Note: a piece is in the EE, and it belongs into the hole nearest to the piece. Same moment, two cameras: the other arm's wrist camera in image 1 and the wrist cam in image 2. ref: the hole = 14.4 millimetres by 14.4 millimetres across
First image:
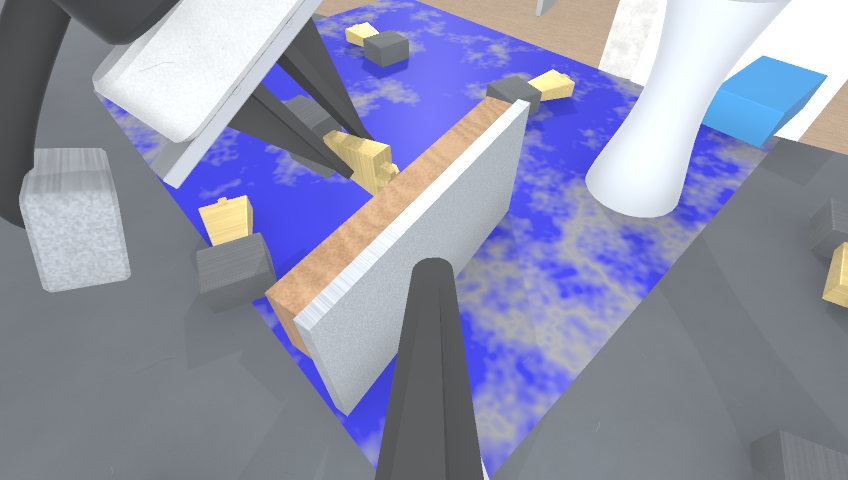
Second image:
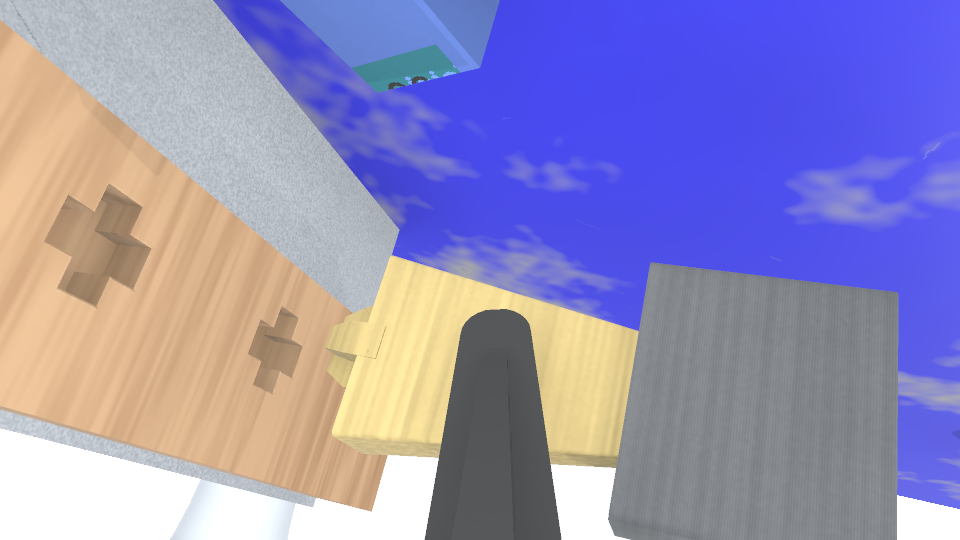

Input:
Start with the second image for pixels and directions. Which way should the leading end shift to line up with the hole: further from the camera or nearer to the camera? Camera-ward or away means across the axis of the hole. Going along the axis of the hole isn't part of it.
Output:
Further
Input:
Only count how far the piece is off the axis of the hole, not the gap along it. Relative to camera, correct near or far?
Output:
Far
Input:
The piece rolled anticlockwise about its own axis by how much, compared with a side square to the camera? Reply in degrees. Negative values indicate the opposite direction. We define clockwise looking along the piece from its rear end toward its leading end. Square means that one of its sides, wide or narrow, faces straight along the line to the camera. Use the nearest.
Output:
-16
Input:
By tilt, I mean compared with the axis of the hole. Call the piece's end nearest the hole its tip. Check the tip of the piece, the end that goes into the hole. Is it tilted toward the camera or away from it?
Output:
Toward the camera
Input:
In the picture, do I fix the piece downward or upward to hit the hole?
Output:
Fix it downward in the picture.
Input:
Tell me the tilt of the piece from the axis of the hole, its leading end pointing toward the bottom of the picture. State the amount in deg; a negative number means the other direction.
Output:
-1
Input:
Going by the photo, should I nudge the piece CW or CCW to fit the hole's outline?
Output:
Nudge it 2° CCW.
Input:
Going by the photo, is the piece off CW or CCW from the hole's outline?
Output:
It's off 2° CW.
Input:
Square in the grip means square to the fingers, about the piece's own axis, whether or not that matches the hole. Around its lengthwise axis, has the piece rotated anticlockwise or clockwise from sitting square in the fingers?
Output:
Anticlockwise
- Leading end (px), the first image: (394, 179)
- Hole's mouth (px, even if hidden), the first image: (430, 182)
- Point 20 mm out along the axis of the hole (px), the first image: (398, 168)
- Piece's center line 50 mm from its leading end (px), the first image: (326, 143)
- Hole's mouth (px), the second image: (278, 349)
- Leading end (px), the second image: (340, 347)
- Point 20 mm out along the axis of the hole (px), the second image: (377, 366)
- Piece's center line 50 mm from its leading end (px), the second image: (663, 405)
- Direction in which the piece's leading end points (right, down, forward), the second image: [-0.95, -0.13, 0.30]
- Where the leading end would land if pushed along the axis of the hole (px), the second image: (253, 333)
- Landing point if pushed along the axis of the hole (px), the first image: (421, 191)
